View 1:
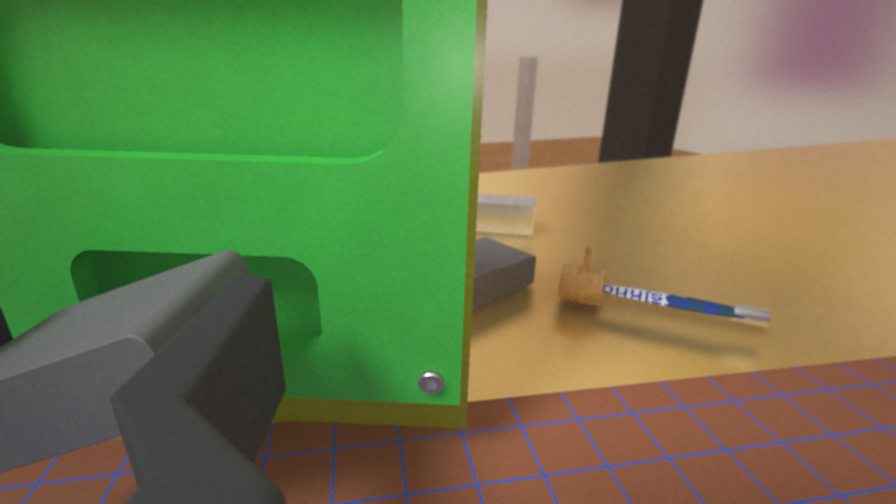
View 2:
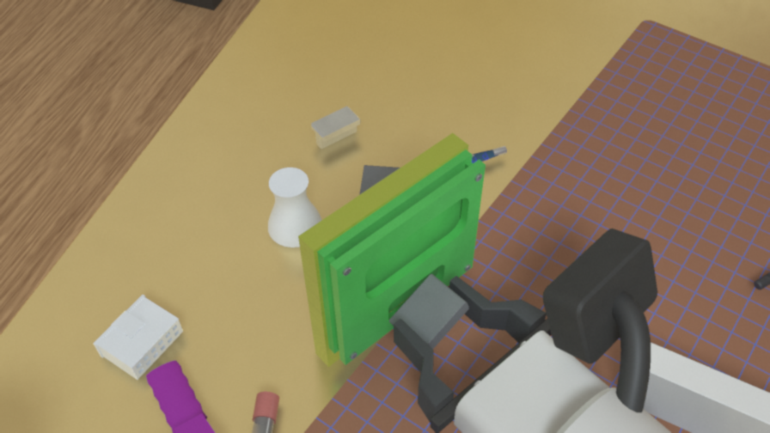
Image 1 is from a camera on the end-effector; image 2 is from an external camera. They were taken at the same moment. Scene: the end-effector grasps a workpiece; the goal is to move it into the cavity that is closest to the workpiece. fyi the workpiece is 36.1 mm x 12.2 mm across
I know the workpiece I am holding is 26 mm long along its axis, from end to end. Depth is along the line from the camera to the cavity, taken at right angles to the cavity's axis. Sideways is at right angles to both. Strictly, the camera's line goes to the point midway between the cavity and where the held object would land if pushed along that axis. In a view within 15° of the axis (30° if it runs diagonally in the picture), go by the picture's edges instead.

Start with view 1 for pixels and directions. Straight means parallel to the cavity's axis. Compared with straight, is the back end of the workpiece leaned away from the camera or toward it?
Toward the camera
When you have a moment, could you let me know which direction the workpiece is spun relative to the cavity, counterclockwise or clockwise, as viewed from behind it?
Counterclockwise
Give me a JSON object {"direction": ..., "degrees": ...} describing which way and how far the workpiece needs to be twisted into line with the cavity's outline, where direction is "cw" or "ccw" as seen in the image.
{"direction": "cw", "degrees": 21}
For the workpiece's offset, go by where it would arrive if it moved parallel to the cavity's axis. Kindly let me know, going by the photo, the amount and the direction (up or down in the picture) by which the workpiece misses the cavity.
Up, 3.2 mm
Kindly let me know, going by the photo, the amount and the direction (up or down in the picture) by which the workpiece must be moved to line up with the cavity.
Down, 3.2 mm
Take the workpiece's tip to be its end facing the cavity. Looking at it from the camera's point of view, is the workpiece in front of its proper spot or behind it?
behind
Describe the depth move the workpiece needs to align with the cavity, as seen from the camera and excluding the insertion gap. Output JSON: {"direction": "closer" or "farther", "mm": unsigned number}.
{"direction": "closer", "mm": 4.1}
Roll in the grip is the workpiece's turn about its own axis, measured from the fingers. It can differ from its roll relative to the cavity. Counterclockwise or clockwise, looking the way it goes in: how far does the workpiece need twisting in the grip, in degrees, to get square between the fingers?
clockwise, 21 degrees
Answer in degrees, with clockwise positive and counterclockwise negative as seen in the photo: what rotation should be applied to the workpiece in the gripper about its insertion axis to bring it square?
+21°
